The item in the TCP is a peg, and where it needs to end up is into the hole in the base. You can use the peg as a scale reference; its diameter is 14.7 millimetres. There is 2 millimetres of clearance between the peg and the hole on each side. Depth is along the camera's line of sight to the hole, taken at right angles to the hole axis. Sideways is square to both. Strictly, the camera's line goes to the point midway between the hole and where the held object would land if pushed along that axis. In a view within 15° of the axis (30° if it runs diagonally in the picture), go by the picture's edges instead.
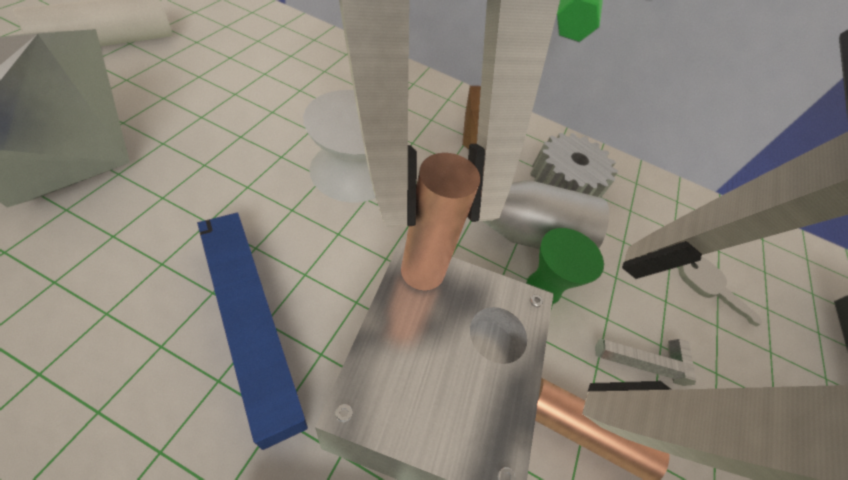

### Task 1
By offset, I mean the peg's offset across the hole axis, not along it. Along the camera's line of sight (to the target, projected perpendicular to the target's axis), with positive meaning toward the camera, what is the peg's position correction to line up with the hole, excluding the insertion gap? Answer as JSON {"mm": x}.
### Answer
{"mm": 6.6}

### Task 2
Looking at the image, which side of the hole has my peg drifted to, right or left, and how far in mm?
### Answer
Left, 30.9 mm

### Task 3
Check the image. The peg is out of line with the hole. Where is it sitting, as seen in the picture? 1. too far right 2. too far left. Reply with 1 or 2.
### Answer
2

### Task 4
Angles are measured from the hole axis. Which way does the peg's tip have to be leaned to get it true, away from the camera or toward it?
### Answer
Toward

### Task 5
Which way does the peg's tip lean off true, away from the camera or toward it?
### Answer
Away

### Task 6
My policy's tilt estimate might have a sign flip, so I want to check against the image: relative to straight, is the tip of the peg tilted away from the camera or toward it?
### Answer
The tip is tilted away from the camera.
